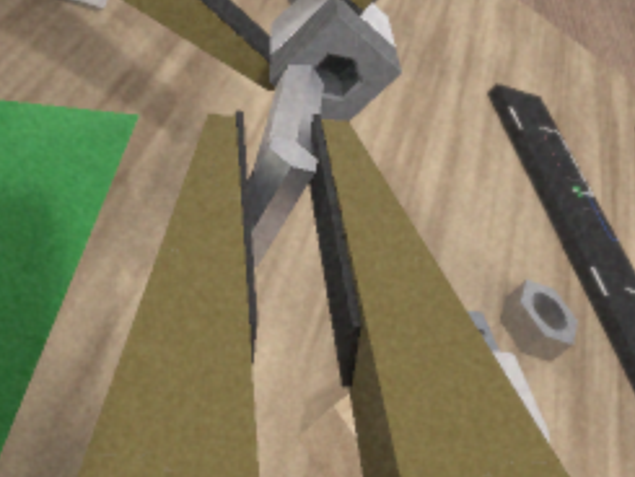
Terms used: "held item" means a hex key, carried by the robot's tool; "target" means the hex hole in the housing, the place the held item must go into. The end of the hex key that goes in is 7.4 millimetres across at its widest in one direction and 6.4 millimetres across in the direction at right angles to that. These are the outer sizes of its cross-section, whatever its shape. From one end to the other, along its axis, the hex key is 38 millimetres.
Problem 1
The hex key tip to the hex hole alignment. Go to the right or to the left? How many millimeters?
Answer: right, 5.6 mm
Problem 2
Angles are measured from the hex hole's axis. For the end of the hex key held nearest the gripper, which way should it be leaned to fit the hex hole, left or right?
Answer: right
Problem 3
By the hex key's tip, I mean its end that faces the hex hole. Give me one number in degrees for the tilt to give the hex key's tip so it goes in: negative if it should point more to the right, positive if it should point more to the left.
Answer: +5°
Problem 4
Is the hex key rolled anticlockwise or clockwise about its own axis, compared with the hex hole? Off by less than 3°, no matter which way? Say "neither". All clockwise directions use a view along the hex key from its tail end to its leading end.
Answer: anticlockwise
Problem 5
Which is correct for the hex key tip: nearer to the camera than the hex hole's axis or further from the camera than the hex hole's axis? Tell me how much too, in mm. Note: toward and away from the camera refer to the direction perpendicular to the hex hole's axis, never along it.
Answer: further, 0.2 mm
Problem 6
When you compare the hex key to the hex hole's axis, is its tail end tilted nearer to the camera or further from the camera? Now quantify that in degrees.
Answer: nearer, 6°
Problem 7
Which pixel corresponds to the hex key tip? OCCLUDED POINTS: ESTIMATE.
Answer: (300, 83)
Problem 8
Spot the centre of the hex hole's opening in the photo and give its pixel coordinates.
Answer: (335, 77)
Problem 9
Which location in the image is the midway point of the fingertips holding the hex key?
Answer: (275, 139)
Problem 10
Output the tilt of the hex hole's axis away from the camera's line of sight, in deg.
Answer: 25°
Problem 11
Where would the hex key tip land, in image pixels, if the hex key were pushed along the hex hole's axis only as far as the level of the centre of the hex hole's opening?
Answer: (300, 81)
